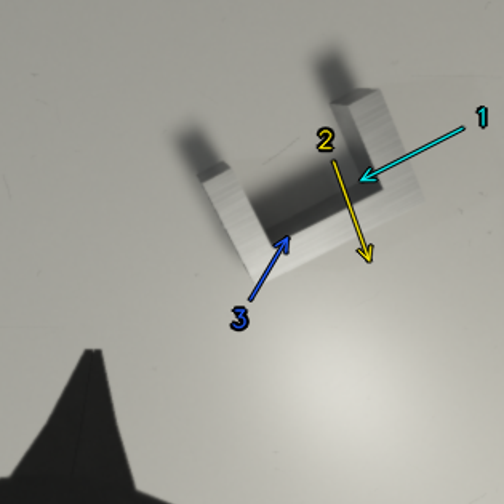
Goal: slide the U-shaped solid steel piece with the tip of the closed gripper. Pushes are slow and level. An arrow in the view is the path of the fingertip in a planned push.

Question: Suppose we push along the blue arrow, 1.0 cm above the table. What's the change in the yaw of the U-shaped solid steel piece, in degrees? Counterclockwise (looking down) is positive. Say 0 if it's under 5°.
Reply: -13
